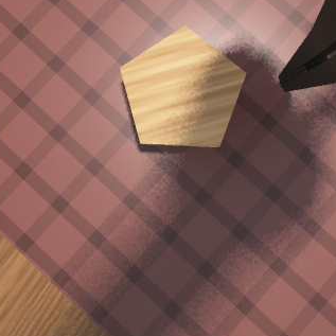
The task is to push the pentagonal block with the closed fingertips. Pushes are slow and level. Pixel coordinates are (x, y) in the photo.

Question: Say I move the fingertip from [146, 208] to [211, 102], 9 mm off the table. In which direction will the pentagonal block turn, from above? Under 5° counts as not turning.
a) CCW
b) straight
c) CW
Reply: a
